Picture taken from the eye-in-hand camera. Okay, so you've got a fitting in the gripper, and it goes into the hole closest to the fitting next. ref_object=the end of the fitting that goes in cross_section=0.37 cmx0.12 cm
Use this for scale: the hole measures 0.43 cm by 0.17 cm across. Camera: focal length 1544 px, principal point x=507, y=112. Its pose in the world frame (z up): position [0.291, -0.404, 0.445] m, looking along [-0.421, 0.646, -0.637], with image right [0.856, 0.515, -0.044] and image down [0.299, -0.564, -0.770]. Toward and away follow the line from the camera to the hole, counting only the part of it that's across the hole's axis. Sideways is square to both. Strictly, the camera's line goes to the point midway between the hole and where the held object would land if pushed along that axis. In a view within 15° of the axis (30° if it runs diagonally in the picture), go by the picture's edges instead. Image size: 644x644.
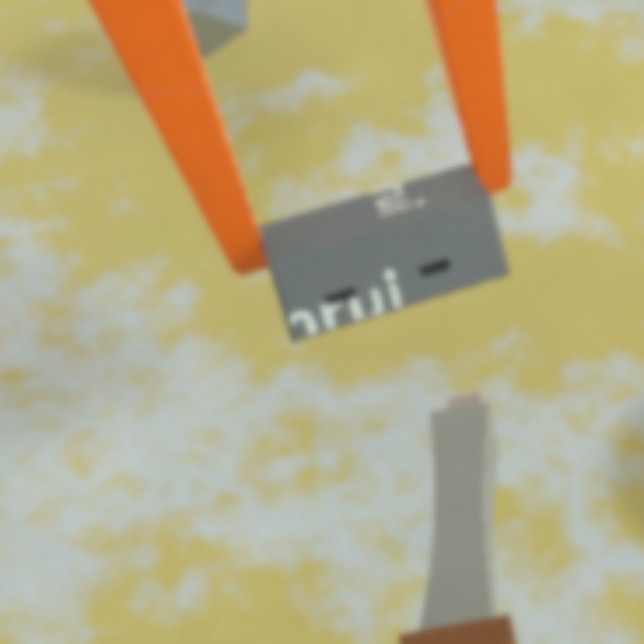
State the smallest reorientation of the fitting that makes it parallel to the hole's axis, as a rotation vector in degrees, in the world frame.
[-5, 2, 11]
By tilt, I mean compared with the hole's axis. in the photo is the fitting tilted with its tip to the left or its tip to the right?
right
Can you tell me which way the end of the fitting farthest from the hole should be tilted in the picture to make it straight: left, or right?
Right
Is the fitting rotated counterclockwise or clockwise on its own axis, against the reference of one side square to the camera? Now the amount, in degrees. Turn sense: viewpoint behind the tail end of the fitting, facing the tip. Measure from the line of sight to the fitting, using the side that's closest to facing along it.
Hard to tell from this view: probably between 14° clockwise and 19° counterclockwise. A closer look or another angle would help.
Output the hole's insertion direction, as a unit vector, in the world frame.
[-0.67, 0.64, -0.39]
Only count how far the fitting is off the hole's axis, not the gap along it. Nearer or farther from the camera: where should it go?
farther
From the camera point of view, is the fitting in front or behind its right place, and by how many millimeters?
In front, 1.7 mm
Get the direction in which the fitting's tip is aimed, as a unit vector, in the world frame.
[-0.52, 0.79, -0.34]
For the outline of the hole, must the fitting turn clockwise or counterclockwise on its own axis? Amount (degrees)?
Can't tell exactly from this view: probably between 12° clockwise and 21° counterclockwise. I'd look again from closer, or from another side.
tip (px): x=464, y=399
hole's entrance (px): x=435, y=267
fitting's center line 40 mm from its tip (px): x=463, y=635
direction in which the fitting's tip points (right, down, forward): [-0.02, -0.33, 0.94]
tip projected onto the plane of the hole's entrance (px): x=404, y=270
